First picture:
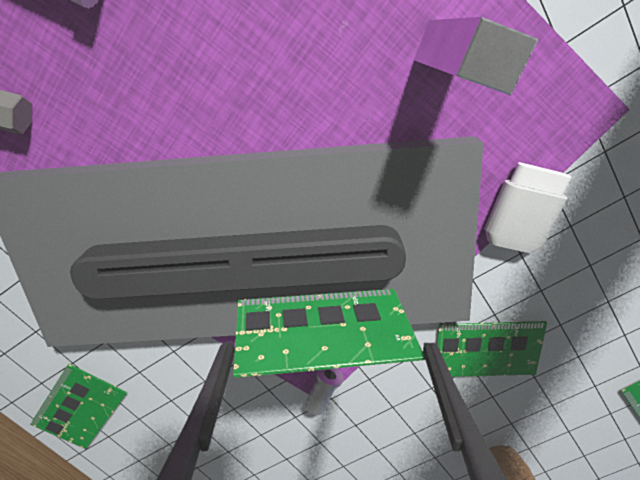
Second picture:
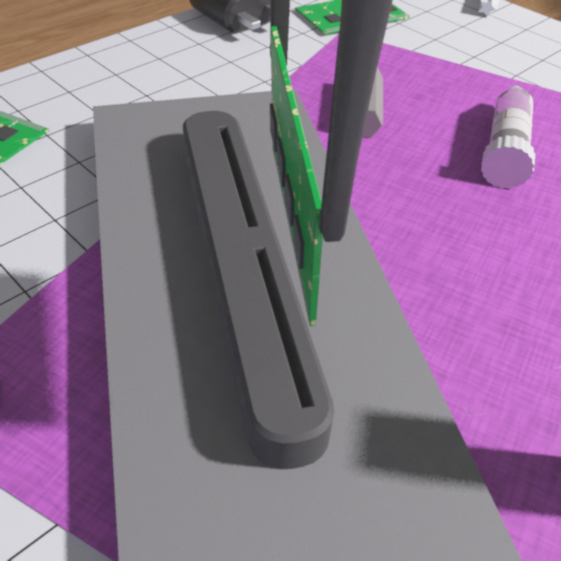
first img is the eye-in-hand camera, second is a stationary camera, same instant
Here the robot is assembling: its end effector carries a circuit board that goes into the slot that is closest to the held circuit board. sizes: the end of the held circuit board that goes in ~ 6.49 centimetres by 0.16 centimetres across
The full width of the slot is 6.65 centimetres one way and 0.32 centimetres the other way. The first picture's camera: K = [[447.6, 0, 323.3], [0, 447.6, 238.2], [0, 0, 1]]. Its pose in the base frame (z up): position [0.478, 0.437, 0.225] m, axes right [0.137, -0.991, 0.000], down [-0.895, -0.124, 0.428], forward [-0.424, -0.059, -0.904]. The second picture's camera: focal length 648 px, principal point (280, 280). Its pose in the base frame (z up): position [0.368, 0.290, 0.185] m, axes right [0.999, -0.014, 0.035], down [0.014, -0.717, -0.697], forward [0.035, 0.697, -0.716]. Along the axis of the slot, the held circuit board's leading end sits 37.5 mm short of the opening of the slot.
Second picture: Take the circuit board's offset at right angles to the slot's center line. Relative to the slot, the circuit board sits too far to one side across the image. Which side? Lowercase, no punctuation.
right
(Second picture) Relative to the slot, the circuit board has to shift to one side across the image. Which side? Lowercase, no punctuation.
left
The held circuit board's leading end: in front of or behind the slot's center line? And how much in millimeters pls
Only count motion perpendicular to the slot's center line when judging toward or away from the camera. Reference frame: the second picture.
behind, 1 mm
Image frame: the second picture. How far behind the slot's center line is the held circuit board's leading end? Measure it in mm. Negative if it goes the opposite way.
1
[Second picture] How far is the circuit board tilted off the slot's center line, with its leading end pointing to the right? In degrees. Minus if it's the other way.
2
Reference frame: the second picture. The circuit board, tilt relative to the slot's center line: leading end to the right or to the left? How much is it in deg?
right, 2°
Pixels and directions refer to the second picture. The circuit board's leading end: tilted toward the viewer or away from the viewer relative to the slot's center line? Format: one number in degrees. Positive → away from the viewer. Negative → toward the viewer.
8
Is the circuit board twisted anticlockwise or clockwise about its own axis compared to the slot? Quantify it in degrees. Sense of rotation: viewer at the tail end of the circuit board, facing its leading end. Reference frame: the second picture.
clockwise, 4°
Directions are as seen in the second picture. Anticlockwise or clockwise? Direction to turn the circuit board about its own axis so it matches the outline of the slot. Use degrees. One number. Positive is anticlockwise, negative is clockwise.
4
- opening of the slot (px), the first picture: (319, 257)
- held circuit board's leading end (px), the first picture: (317, 295)
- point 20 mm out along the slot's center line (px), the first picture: (318, 278)
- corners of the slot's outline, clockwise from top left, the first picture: (251, 259), (386, 250), (386, 255), (252, 264)
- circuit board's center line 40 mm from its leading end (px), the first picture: (331, 365)
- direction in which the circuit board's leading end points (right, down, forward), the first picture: [-0.13, -0.48, 0.87]
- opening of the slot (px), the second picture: (280, 318)
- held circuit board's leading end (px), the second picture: (291, 227)
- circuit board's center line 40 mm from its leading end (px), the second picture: (293, 110)
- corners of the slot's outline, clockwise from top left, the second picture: (254, 248), (263, 247), (312, 405), (301, 407)
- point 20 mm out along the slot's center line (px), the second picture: (282, 273)
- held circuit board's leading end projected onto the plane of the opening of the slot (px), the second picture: (286, 317)
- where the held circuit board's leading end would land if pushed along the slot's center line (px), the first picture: (318, 254)
